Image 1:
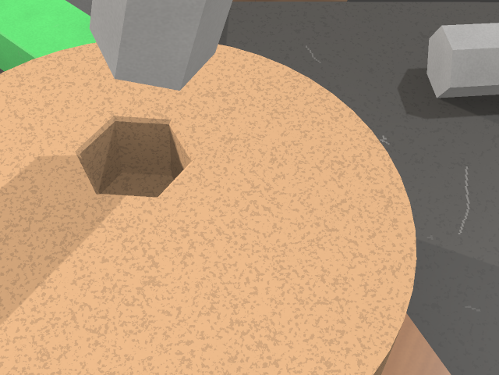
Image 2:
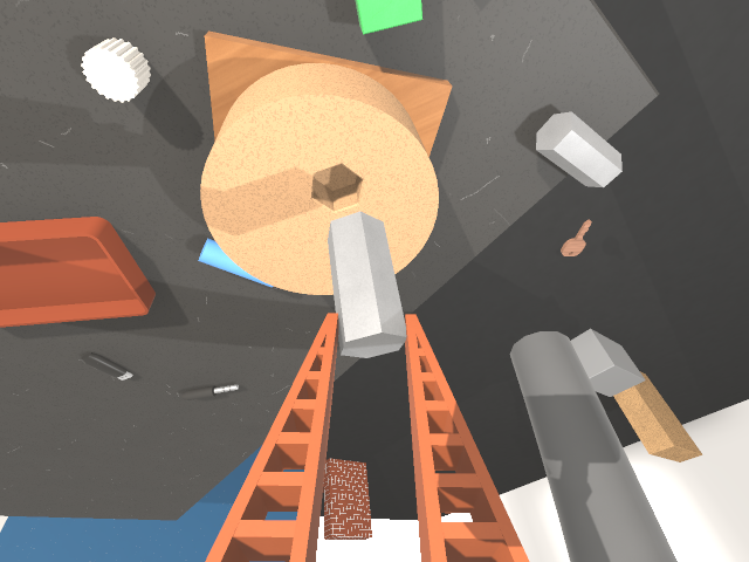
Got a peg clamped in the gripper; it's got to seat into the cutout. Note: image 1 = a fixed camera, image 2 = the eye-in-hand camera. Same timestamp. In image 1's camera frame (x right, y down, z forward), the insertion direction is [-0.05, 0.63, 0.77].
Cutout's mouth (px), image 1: [135, 155]
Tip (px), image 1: [153, 40]
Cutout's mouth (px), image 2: [337, 189]
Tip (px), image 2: [355, 231]
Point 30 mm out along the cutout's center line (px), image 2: [339, 221]
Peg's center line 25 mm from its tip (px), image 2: [362, 274]
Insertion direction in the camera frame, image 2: [-0.11, -0.71, 0.70]
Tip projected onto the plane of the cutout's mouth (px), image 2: [350, 191]
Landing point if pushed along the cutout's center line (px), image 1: [160, 146]
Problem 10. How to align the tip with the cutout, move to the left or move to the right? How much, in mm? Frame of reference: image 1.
Left, 7 mm
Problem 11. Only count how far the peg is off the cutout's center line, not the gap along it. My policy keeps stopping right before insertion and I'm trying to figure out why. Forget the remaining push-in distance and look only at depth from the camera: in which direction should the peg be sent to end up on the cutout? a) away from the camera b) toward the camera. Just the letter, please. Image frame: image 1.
b
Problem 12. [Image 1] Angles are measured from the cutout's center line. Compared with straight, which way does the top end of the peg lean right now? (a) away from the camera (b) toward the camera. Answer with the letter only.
b
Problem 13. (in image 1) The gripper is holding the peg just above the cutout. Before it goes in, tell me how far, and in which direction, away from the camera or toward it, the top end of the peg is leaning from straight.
11 degrees, toward the camera
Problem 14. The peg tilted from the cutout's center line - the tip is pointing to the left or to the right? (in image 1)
Left
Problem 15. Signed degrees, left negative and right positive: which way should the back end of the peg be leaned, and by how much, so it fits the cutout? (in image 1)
-10°
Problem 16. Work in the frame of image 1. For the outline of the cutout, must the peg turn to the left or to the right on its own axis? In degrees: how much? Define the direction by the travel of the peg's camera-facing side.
Left, 2°
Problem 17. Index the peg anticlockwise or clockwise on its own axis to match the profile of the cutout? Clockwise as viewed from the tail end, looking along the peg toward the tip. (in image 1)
Clockwise
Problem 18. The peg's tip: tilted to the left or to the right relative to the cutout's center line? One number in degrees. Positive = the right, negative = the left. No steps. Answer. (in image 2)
-3
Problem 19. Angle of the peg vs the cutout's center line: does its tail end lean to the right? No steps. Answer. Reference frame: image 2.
Yes
